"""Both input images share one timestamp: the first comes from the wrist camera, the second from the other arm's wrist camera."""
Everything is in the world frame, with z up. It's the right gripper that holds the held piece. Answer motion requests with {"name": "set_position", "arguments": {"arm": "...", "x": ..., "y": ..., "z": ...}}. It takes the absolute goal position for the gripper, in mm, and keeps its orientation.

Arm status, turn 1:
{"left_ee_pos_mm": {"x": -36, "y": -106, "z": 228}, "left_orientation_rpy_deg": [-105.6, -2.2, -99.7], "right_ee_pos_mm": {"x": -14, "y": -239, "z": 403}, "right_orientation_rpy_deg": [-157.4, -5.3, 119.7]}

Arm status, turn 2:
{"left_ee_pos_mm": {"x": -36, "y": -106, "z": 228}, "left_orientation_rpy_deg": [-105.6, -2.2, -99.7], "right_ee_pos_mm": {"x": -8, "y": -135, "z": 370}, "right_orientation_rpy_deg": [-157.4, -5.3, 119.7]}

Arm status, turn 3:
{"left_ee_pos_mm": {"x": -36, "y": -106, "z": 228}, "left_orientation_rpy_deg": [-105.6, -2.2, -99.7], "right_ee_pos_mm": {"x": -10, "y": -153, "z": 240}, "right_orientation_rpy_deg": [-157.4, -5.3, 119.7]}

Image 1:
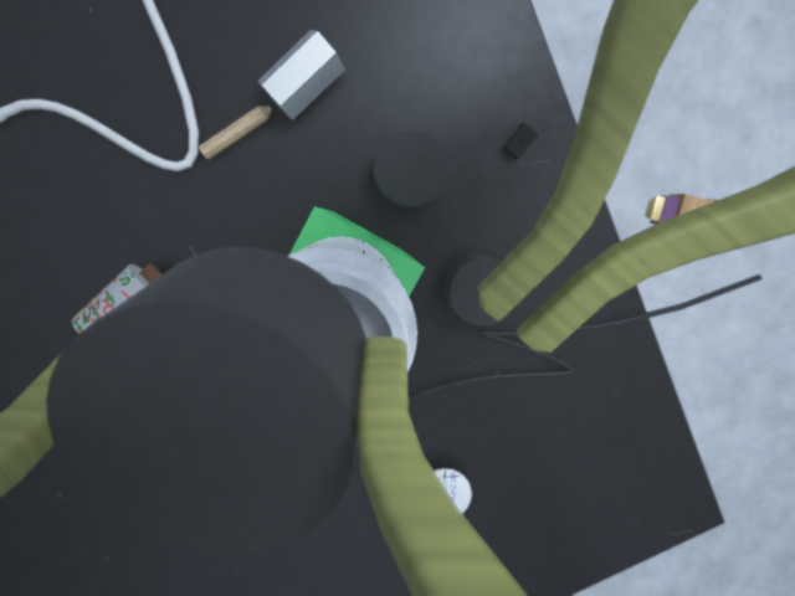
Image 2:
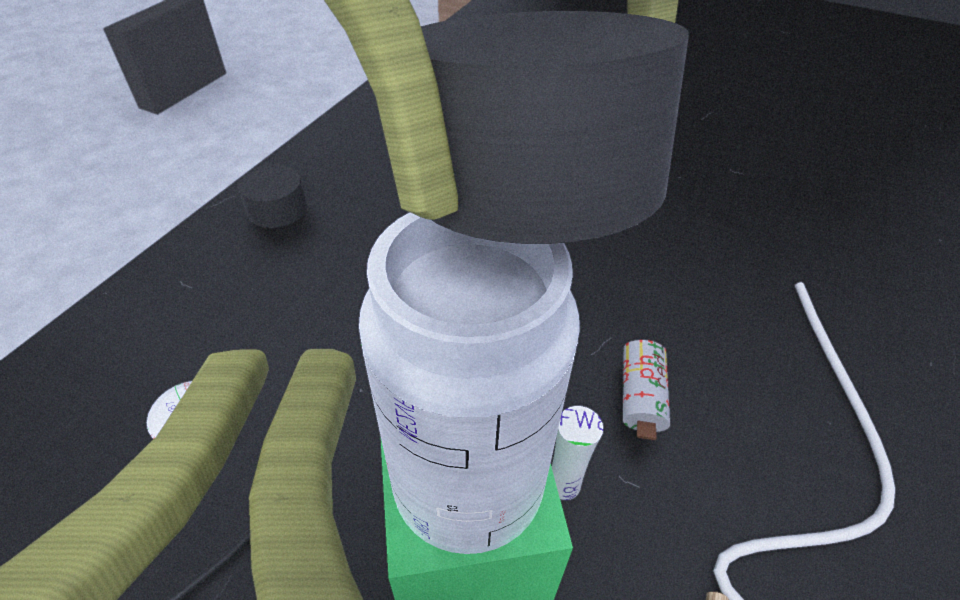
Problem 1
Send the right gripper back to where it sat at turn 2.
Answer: {"name": "set_position", "arguments": {"arm": "right", "x": -8, "y": -135, "z": 370}}
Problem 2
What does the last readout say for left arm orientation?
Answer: [-105.6, -2.2, -99.7]
